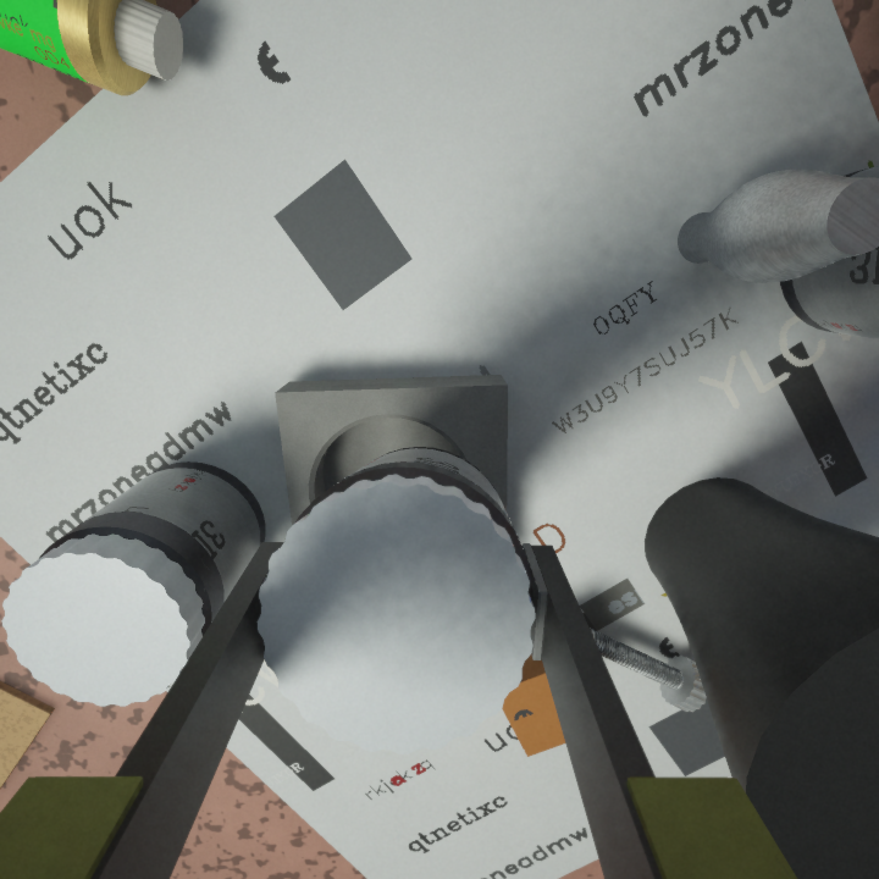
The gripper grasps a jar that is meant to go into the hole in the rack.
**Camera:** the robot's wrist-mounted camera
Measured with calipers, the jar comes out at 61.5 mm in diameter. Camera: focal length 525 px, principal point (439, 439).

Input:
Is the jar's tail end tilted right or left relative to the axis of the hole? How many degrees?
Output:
4 degrees left
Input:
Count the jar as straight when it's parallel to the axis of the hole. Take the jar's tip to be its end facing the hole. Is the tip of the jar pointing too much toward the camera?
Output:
No
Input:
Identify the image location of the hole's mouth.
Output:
(391, 494)
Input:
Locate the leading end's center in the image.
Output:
(420, 531)
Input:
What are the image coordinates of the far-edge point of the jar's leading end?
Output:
(410, 609)
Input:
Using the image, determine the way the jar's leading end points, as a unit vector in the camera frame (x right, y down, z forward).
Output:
[0.03, -0.06, 1.00]
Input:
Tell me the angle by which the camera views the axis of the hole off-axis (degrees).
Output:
24
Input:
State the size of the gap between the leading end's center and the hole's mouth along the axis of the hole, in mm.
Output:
30.3
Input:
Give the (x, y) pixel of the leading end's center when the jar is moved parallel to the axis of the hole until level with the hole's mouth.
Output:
(422, 497)
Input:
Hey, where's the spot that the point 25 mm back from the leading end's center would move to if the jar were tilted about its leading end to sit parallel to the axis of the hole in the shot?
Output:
(419, 569)
